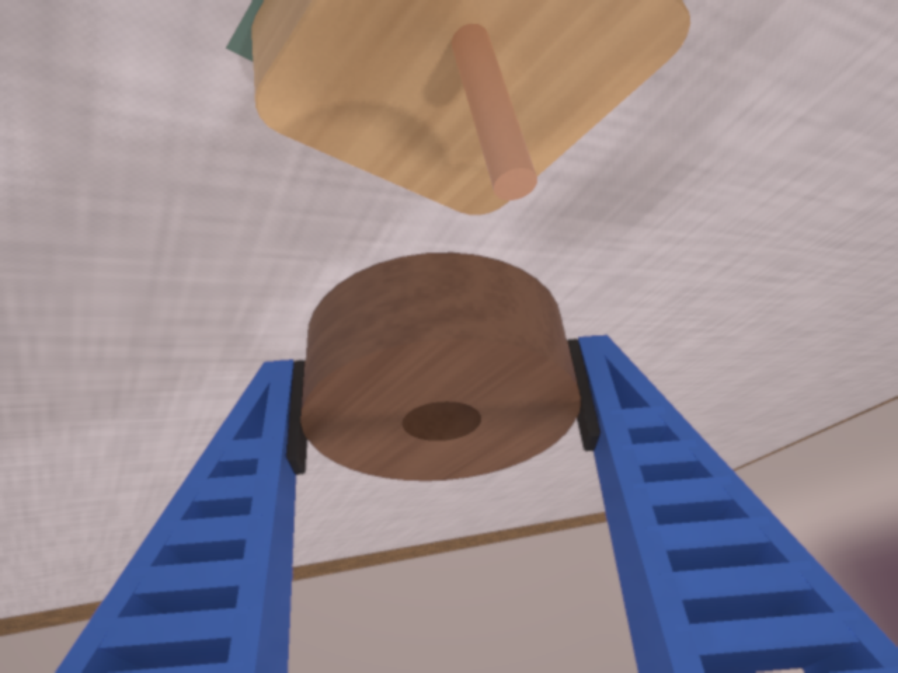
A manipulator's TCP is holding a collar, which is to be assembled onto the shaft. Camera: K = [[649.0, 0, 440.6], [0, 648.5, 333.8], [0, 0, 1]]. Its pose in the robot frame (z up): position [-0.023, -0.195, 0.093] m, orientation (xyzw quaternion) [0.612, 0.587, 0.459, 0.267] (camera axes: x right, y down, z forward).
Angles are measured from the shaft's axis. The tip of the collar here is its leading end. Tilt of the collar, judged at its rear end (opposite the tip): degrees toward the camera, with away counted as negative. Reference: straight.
8°
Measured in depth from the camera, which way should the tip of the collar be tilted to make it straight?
Toward the camera
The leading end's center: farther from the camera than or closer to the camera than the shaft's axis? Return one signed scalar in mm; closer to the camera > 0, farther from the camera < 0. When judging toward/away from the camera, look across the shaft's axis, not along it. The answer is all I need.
-12.4
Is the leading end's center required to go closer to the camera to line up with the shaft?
yes
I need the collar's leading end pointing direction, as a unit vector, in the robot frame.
[0.16, 0.20, -0.97]
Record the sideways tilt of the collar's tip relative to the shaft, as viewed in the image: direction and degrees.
Right, 5°
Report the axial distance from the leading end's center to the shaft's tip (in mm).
14.8
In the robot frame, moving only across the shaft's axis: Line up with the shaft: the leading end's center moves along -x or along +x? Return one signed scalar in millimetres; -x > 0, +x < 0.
16.8
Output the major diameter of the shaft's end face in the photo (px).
45
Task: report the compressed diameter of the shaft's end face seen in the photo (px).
30
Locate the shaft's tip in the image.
[515, 184]
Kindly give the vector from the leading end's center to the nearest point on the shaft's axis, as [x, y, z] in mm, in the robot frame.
[-16.8, 12.9, 0.1]
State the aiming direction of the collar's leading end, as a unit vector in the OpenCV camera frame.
[-0.07, -0.79, 0.60]
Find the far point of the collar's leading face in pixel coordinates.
[457, 402]
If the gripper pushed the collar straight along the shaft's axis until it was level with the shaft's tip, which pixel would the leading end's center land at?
[420, 262]
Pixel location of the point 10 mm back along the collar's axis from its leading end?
[439, 395]
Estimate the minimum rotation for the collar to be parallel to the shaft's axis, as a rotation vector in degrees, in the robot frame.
[-7, 6, 0]
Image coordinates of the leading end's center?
[435, 339]
